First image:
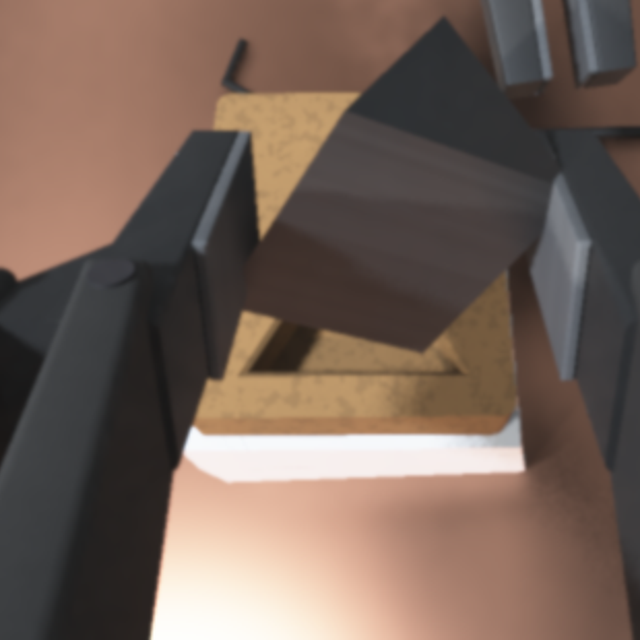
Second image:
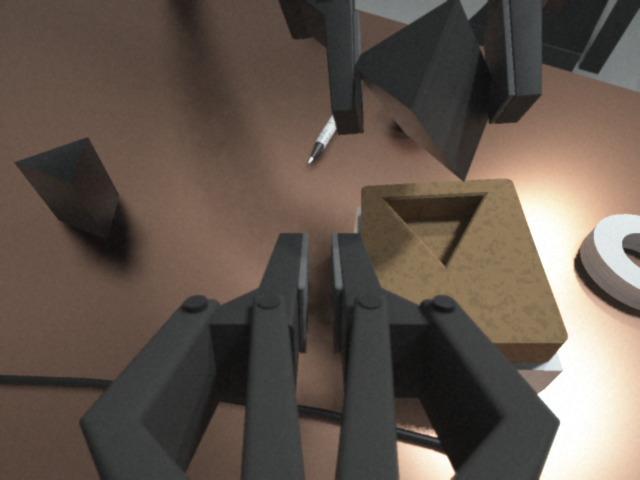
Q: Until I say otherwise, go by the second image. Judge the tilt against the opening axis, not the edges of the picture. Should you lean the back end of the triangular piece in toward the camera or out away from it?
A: away
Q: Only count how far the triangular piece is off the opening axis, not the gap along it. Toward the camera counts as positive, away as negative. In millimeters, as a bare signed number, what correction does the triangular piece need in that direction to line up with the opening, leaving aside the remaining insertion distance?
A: 7.7
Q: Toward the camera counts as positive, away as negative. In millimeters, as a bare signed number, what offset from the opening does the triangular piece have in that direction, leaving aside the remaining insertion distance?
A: -7.7
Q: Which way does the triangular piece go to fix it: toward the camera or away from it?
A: Toward the camera, 7.7 mm.
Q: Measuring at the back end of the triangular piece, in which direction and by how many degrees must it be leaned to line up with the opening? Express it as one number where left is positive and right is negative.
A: -24.0°
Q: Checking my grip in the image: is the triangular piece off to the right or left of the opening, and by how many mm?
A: Right, 1.4 mm
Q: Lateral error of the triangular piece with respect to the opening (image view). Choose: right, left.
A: Right
